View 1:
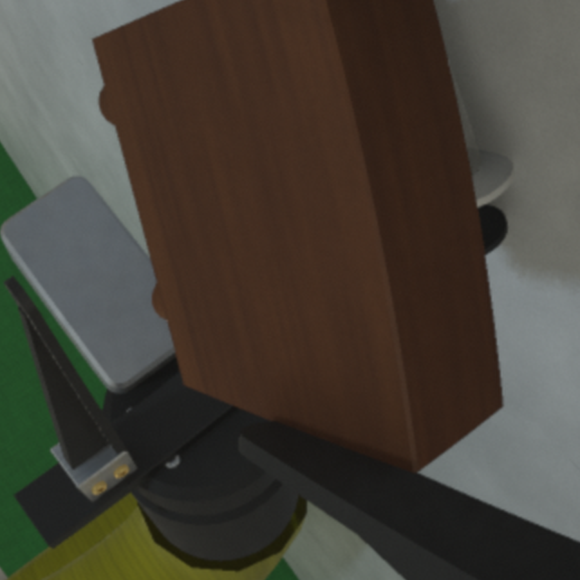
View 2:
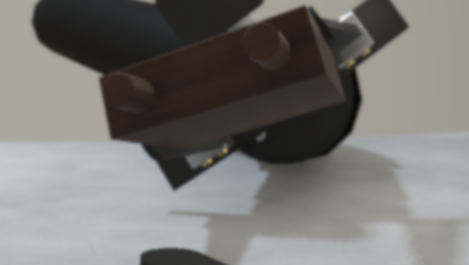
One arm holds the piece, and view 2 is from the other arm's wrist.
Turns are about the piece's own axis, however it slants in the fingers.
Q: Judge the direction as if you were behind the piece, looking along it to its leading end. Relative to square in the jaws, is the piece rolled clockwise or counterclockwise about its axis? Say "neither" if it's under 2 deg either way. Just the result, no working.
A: Counterclockwise
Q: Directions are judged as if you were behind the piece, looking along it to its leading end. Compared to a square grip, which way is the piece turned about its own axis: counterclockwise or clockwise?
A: Counterclockwise
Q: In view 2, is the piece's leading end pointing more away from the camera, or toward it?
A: Toward
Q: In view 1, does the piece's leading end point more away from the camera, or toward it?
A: Away
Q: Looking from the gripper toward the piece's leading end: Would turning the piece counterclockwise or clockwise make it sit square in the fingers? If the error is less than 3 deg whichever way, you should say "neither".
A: Clockwise
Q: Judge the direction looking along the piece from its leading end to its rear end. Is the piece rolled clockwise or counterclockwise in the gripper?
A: Clockwise
